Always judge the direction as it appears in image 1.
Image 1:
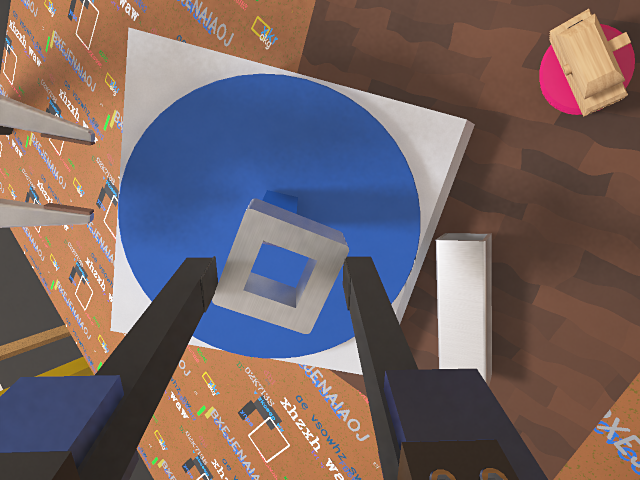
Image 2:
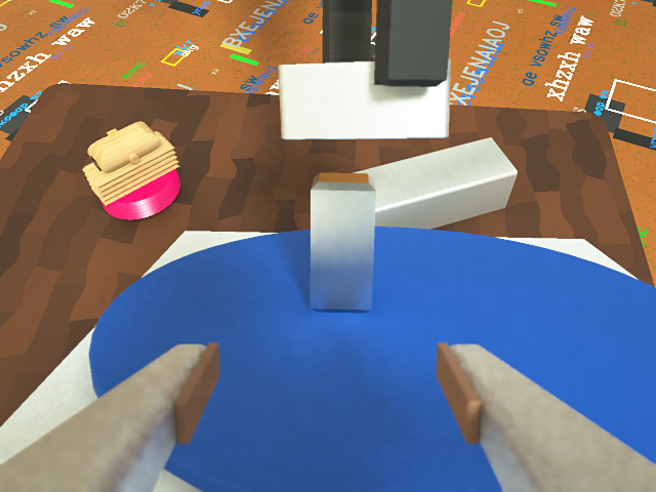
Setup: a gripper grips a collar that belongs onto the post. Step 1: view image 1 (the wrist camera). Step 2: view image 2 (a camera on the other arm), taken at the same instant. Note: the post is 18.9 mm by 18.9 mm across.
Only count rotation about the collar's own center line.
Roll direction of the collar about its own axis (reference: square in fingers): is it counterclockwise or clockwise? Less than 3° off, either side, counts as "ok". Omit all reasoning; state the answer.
Clockwise
